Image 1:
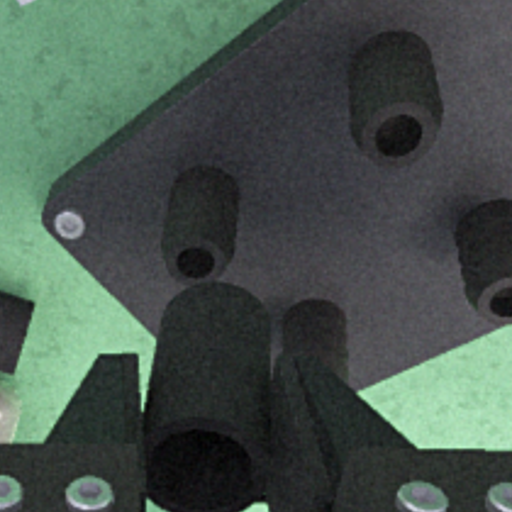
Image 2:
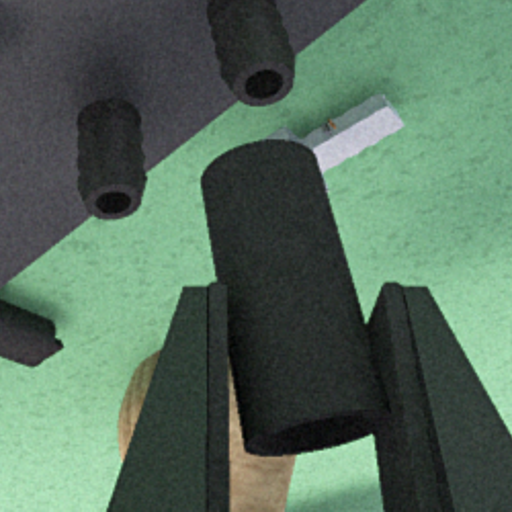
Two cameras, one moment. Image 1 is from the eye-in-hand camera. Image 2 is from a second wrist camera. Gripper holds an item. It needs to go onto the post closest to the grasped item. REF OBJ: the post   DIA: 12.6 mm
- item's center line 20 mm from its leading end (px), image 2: [291, 315]
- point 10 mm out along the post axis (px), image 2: [277, 131]
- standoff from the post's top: 16.7 mm
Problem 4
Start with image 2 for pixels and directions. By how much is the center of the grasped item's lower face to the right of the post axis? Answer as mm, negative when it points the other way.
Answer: -4.2
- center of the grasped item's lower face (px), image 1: [214, 330]
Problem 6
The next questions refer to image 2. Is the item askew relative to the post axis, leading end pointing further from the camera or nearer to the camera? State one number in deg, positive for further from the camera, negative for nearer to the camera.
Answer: -9
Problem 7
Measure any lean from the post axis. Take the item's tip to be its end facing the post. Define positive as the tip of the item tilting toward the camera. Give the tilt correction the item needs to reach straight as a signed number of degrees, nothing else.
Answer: -9
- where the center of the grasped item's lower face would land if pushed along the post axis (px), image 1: [221, 263]
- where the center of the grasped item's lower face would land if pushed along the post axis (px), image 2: [237, 89]
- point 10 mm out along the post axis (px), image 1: [190, 301]
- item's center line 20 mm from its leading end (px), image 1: [206, 408]
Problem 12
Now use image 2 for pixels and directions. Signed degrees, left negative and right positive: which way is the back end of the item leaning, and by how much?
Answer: -2°
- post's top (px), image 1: [195, 262]
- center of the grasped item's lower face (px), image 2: [258, 172]
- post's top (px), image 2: [263, 84]
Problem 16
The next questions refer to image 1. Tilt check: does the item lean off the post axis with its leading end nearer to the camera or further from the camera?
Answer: further
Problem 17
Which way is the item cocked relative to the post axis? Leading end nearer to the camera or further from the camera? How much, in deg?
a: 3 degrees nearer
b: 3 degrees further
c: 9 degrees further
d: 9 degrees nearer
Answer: c
